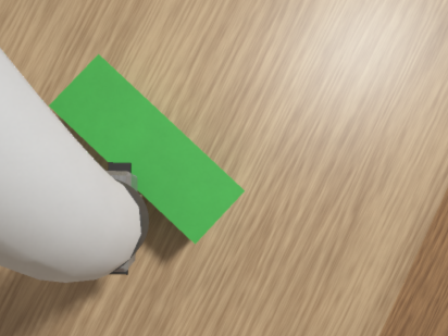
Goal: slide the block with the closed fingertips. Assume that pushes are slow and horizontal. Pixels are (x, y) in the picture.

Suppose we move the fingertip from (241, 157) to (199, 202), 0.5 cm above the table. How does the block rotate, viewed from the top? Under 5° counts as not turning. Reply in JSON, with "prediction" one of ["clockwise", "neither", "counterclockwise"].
{"prediction": "clockwise"}
